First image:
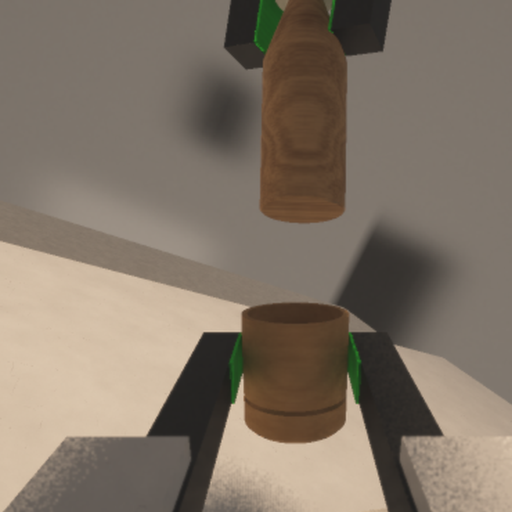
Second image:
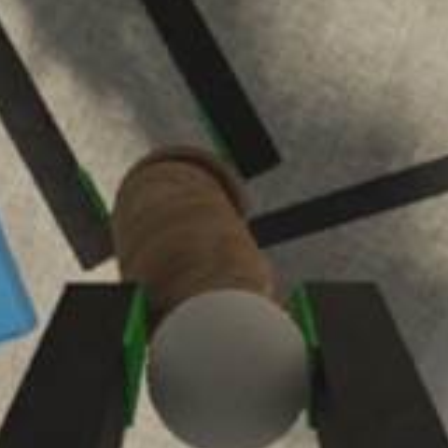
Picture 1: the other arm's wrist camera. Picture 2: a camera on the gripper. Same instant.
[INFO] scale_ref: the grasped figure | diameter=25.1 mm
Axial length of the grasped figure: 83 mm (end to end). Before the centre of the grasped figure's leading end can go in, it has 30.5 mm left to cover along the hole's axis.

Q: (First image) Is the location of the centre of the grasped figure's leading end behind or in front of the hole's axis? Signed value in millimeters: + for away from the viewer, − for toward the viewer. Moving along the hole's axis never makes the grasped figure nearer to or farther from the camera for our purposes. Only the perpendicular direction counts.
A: -1.0
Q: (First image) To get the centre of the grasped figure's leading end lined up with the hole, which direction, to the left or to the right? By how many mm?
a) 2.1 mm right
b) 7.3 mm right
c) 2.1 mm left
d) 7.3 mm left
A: c
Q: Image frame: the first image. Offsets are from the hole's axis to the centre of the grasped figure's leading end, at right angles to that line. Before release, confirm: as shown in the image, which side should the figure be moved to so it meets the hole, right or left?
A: Left
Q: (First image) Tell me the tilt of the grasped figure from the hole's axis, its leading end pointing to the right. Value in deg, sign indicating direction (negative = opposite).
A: -1
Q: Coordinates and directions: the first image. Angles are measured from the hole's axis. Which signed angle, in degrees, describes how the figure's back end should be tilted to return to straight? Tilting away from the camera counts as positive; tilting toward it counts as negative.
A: -17°
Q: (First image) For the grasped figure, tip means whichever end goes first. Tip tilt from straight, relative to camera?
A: 17° toward the camera.
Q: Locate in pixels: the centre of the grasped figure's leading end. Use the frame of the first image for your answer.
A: (302, 211)
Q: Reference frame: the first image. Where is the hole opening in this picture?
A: (295, 312)
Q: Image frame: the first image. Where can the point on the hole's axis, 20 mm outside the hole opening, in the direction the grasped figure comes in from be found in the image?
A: (295, 247)
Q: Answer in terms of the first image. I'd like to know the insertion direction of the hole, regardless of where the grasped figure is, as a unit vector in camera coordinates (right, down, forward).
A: [0.00, 0.97, 0.25]
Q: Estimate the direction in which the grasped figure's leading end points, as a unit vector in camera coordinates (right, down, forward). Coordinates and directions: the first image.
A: [-0.02, 1.00, -0.04]
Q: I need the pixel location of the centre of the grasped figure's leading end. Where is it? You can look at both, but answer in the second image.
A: (170, 218)
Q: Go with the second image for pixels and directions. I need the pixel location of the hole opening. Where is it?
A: (181, 213)
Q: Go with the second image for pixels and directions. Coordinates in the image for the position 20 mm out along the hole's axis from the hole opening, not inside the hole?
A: (180, 216)
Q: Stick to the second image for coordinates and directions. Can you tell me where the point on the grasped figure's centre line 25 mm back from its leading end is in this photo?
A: (184, 258)
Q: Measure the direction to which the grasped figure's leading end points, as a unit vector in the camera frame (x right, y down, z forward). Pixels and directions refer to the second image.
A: [-0.12, -0.32, 0.94]
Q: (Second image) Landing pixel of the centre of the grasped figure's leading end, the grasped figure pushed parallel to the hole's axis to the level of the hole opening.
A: (171, 214)
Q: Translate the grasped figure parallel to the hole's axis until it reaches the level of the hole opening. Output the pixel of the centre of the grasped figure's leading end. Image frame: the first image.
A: (301, 313)
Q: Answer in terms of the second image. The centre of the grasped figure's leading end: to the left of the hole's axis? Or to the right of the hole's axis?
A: left
